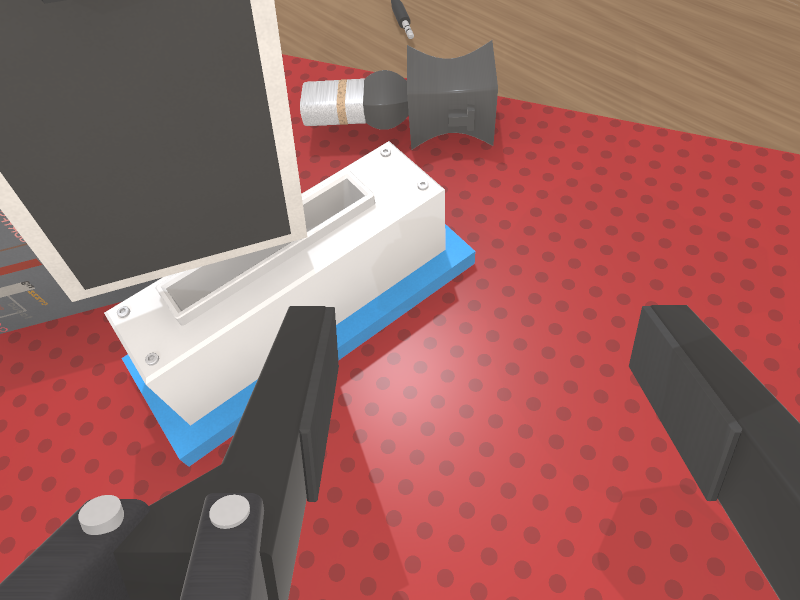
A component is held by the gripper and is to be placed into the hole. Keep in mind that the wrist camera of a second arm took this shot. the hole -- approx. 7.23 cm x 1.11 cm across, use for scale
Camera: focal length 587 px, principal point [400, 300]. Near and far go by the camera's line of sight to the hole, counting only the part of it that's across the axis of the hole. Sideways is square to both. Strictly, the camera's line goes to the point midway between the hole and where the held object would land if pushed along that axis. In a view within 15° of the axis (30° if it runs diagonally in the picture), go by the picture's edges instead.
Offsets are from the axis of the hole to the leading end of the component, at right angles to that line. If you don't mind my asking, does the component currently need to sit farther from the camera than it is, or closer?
farther

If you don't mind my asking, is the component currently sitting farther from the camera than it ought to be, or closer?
closer

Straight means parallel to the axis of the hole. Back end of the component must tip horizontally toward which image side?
Left

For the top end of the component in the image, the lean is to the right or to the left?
right

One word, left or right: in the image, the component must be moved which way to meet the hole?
right

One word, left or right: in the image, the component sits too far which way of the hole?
left

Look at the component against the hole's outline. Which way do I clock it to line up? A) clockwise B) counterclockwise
B

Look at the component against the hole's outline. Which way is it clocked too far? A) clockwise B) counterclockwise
A

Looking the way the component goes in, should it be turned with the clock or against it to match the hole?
Against it
